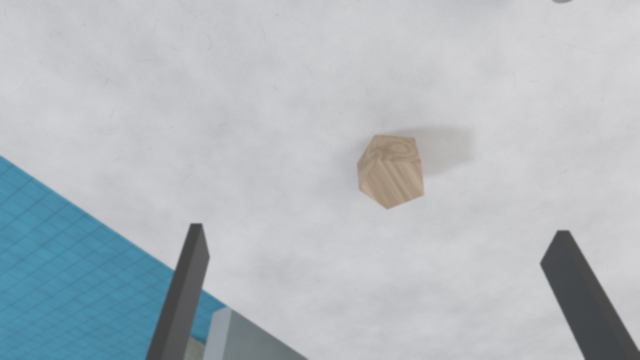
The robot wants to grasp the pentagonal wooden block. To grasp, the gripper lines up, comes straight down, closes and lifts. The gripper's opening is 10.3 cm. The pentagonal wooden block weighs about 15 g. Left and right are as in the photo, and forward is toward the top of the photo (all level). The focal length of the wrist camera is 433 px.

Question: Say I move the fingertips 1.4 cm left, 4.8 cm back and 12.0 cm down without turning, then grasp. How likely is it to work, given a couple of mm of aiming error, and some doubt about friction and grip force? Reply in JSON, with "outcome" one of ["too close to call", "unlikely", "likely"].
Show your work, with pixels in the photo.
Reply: Open fingertips: [239, 140] and [415, 143]
Their height above the table: 0.5 cm
Way in: a finger hits the pentagonal wooden block at [421, 167].
Answer: {"outcome": "unlikely"}
